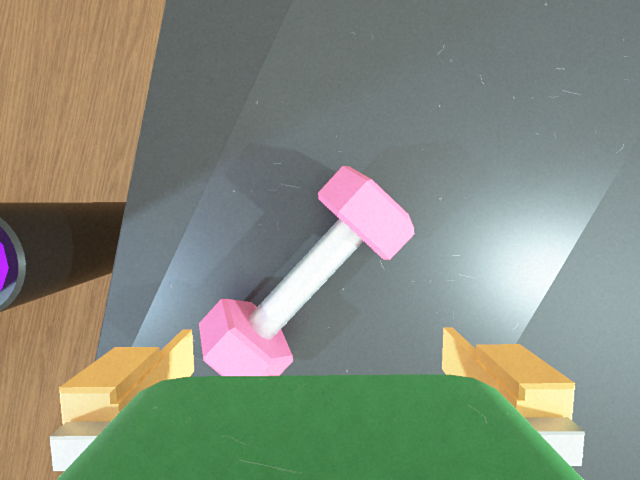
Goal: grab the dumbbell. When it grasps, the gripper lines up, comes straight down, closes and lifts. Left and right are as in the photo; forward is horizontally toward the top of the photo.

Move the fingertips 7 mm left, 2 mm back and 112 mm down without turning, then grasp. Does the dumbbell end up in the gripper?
No

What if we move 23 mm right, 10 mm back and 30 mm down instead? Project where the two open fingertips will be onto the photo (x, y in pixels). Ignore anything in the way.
[265, 342] and [465, 340]

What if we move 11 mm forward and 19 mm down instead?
[207, 306] and [427, 305]

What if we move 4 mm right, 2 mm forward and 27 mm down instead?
[223, 319] and [430, 317]

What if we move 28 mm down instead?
[215, 323] and [420, 322]

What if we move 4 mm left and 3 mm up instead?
[178, 353] and [433, 351]

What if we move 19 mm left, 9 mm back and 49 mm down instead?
[191, 325] and [371, 323]

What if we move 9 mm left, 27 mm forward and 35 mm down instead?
[197, 264] and [398, 263]

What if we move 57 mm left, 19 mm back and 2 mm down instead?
[49, 394] and [293, 392]
